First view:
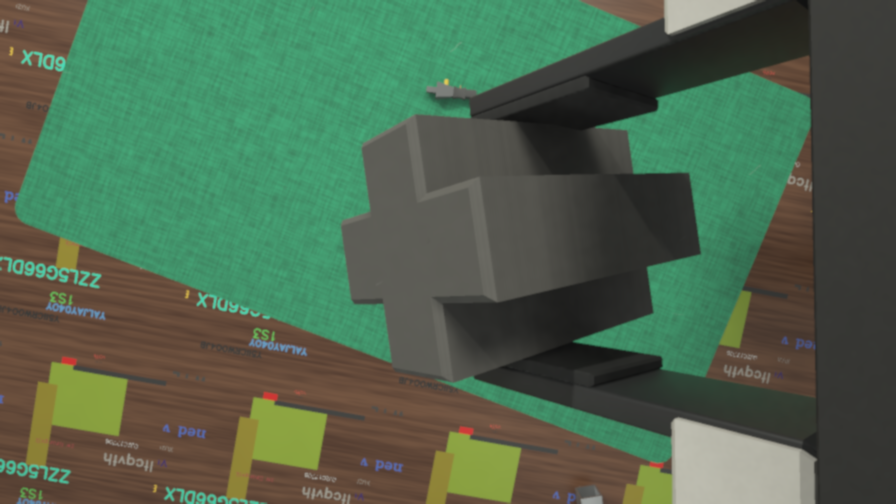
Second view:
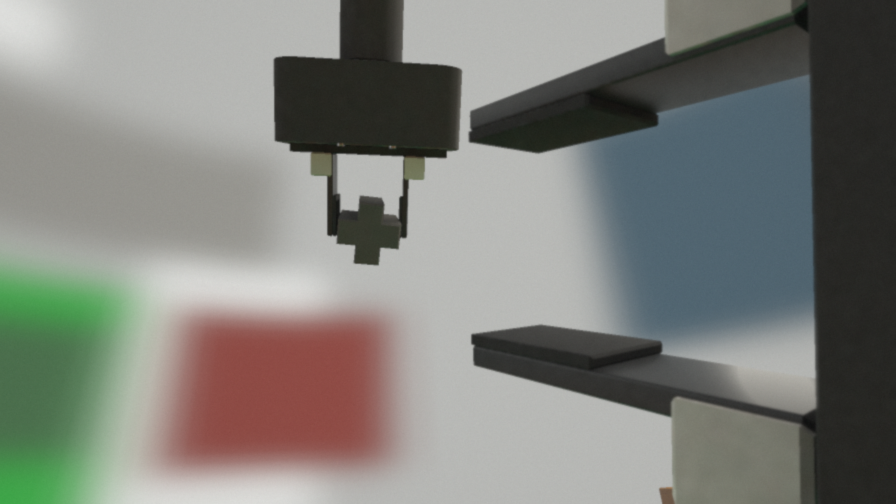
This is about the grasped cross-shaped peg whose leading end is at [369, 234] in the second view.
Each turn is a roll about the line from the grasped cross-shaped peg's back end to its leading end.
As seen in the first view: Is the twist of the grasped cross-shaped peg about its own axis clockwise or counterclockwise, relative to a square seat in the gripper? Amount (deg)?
Counterclockwise, 4.4°

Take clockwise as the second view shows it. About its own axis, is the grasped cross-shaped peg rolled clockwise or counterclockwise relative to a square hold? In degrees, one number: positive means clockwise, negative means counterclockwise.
4.4
